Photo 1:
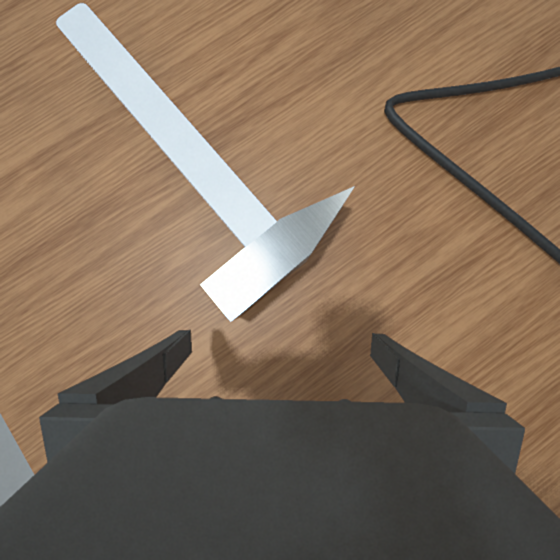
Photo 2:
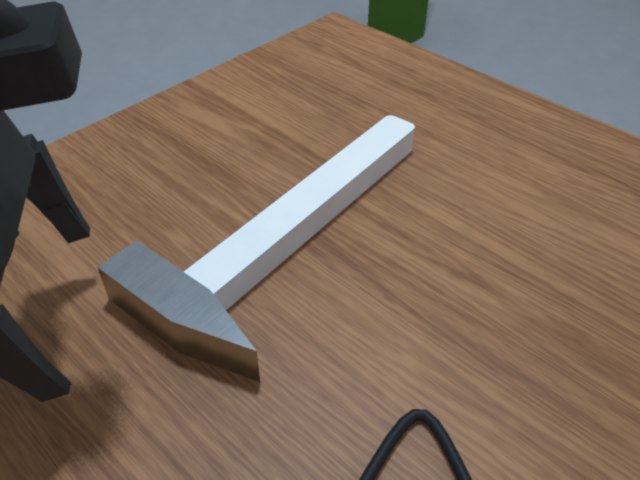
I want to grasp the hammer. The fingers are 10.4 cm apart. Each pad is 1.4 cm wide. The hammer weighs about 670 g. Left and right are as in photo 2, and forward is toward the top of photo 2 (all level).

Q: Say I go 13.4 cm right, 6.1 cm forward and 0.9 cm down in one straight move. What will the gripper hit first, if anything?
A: The hammer
